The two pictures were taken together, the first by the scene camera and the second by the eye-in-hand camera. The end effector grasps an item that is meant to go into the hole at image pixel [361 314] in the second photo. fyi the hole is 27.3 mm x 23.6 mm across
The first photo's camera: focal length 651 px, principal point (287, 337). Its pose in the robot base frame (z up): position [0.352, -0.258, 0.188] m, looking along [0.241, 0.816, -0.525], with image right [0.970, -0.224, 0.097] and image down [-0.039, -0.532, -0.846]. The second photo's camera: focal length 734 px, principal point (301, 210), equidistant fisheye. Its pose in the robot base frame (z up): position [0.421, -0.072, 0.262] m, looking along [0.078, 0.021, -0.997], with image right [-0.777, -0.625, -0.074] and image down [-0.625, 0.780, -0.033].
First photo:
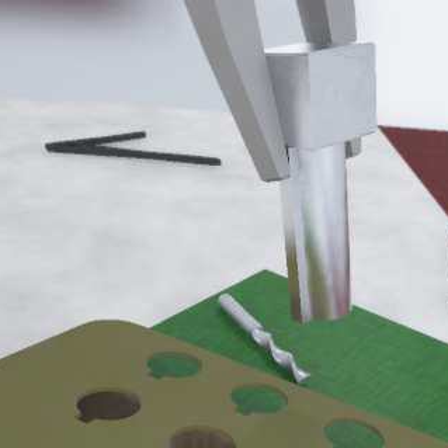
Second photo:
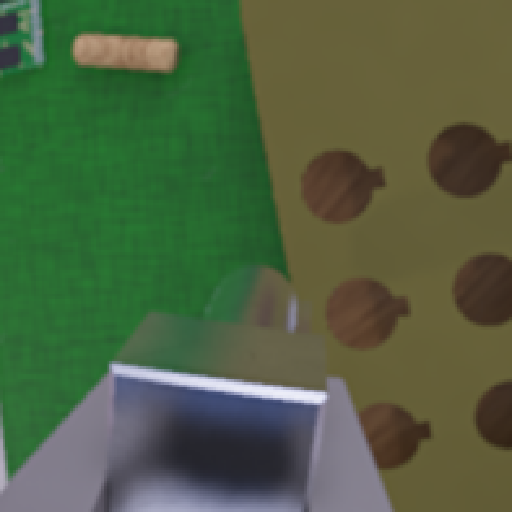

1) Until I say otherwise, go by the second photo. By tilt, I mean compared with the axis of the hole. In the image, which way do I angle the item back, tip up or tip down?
Tip down
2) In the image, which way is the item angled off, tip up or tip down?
Tip up
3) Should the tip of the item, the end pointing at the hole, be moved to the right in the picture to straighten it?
Yes
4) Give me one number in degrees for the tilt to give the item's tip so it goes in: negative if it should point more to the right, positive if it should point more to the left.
-10.6°
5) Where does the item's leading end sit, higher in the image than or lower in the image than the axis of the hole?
higher
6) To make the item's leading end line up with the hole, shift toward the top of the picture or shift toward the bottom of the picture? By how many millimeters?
7 mm down
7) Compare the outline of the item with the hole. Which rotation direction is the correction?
Counterclockwise
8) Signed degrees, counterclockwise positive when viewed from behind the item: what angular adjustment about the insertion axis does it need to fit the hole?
+19.4
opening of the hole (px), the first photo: (259, 397)
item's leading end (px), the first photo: (323, 308)
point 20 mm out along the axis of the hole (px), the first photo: (266, 353)
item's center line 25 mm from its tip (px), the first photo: (319, 249)
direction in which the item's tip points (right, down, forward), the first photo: [0.08, 0.88, 0.47]
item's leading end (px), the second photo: (255, 305)
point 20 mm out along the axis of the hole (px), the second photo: (352, 323)
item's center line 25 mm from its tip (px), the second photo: (247, 333)
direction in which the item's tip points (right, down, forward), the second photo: [0.02, -0.15, 0.99]
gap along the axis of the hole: 36 mm
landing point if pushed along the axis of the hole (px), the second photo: (284, 292)
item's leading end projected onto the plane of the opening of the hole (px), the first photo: (308, 385)
